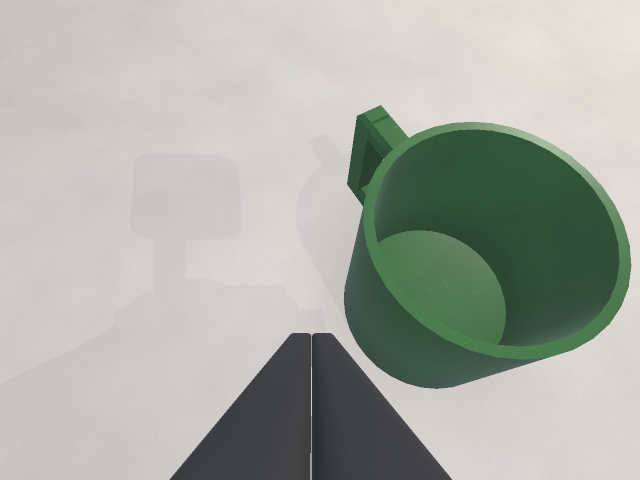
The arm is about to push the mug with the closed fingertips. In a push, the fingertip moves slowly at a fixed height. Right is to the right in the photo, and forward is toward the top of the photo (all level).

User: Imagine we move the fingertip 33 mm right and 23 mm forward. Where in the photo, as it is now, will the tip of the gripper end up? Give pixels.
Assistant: [408, 273]

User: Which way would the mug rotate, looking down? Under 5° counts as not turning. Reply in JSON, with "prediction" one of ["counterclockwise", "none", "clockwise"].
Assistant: {"prediction": "none"}

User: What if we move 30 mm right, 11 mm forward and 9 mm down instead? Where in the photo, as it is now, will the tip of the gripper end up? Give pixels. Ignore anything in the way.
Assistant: [396, 315]

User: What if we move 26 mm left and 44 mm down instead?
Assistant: [249, 362]
